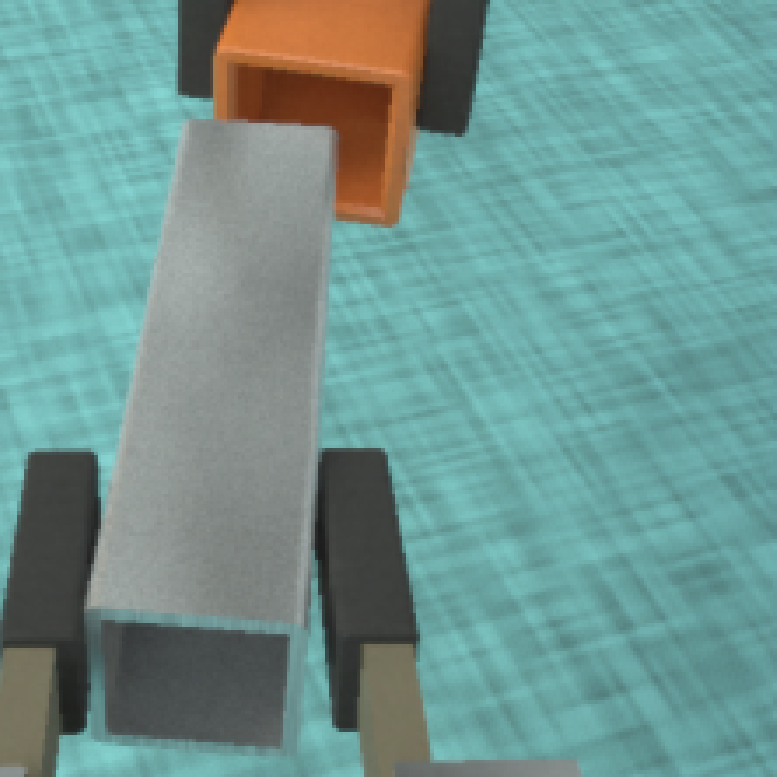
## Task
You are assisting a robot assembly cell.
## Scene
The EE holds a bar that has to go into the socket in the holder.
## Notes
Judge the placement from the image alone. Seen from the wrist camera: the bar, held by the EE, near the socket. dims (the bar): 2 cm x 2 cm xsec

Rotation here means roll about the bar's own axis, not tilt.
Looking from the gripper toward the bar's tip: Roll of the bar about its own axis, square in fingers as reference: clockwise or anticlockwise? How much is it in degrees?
Clockwise, 1 deg
